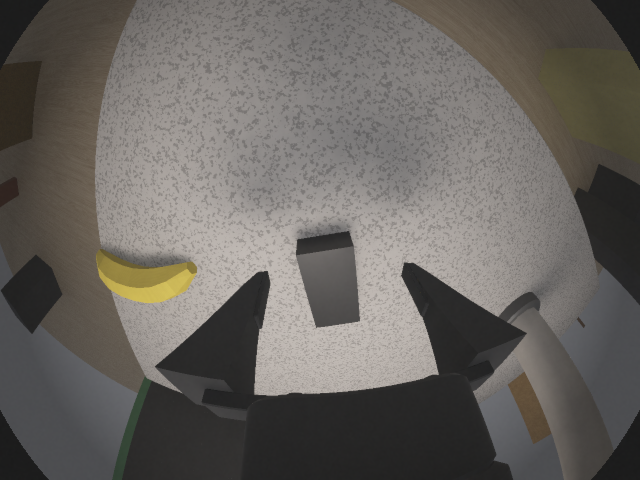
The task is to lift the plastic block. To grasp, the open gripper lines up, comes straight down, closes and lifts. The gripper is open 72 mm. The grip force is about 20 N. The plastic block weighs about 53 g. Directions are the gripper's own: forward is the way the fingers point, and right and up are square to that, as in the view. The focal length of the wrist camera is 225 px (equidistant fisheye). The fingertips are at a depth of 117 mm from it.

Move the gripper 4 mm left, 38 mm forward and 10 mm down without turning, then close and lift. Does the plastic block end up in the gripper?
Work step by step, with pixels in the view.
Open fingertips: (274, 254) and (376, 248)
Their height above the table: 11 mm
Way in: clear.
The fingers overlap it by 10 mm from their tips.
Width at the pads: 38 mm
Once gripped, the pads press on it about 5° from head-on.
Weight: about 53 g
Center of mass: (331, 284), 31 mm horizontally from the middle of where it's gripped
The pads can hold that.
Answer: Yes
